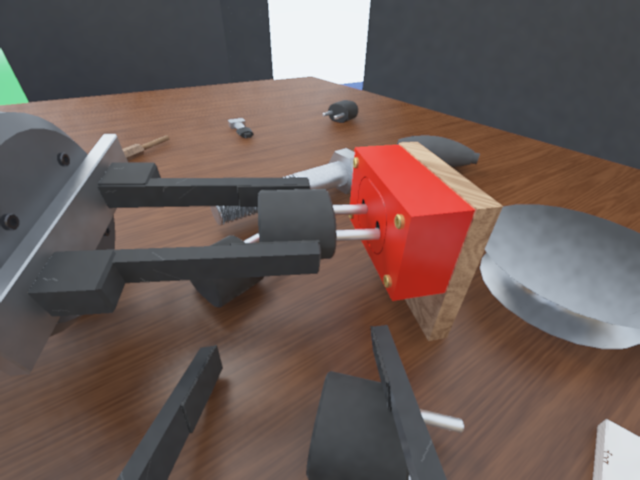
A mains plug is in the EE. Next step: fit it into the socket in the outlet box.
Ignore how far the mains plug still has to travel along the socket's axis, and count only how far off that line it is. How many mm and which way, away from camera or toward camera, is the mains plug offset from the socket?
4.5 mm toward the camera.

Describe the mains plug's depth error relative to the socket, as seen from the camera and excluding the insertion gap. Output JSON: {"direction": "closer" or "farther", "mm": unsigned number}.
{"direction": "closer", "mm": 4.5}

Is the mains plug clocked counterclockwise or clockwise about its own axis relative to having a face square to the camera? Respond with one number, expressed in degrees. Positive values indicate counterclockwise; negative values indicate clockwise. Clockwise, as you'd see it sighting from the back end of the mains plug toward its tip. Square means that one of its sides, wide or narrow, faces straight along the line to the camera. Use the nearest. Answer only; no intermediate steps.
-34

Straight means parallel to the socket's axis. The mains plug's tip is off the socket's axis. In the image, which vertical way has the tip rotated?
Down

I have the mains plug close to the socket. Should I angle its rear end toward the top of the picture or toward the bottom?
Bottom

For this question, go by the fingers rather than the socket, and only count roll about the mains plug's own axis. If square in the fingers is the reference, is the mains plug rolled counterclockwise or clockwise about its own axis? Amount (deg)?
Counterclockwise, 8°
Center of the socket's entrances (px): [370, 214]
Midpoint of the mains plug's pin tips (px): [372, 220]
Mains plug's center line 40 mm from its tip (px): [278, 225]
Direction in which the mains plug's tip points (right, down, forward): [0.99, -0.05, 0.14]

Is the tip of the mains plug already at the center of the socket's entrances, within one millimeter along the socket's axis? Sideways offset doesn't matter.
Yes
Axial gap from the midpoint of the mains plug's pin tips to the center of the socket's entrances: 0.7 mm
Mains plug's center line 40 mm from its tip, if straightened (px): [278, 230]
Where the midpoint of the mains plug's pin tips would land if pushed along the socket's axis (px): [374, 220]
